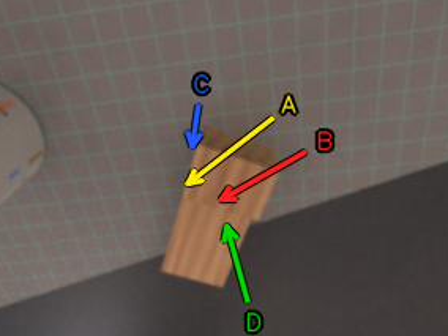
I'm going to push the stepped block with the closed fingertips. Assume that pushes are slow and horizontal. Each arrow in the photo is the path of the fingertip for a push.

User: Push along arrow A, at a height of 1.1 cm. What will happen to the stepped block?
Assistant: It slides, and turns counterclockwise by about 30° (seen from above).
